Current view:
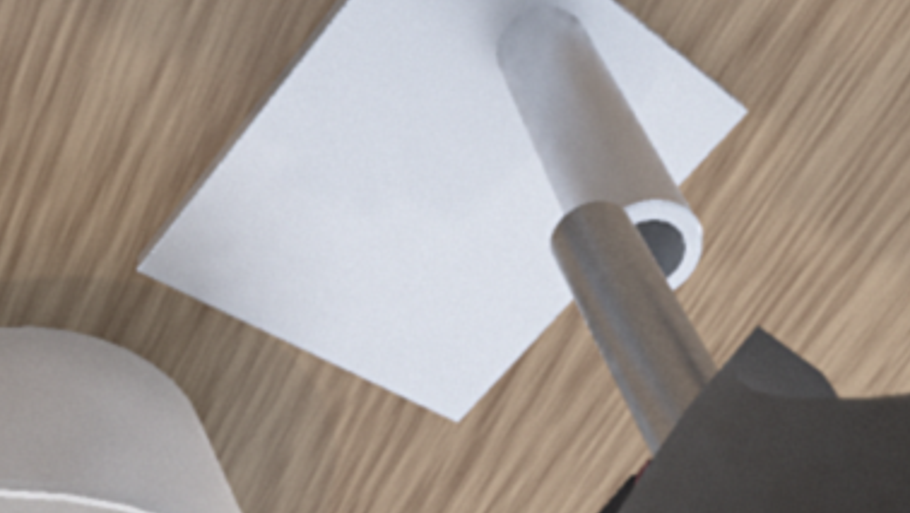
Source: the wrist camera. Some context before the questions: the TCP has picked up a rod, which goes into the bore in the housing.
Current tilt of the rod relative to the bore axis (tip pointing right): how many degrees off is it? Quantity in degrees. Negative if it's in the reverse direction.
-2
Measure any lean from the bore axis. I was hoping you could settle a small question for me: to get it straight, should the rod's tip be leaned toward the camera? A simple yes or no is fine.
No
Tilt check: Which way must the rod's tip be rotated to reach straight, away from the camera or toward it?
The tip must be rotated 5° away from the camera.
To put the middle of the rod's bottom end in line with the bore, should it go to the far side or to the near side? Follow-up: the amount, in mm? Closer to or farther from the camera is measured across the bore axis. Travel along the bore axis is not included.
far side, 14.5 mm
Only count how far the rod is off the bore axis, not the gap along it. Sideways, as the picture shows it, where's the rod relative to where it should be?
Too far left
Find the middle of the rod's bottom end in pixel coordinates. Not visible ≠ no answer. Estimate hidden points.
(591, 237)
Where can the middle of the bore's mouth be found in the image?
(646, 254)
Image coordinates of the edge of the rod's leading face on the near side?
(576, 207)
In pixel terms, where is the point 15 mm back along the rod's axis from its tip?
(642, 332)
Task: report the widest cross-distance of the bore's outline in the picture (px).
82 px
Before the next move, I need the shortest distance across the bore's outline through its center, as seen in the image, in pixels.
64 px
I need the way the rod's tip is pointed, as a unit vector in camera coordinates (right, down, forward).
[-0.36, -0.64, 0.68]
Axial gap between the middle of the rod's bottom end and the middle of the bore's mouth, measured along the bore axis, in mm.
12.1 mm
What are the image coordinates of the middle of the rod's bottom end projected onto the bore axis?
(678, 315)
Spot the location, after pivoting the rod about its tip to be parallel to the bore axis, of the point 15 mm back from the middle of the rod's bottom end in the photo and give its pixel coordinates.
(632, 325)
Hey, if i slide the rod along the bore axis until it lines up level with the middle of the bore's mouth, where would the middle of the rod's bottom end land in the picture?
(563, 176)
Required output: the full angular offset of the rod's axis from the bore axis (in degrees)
6°
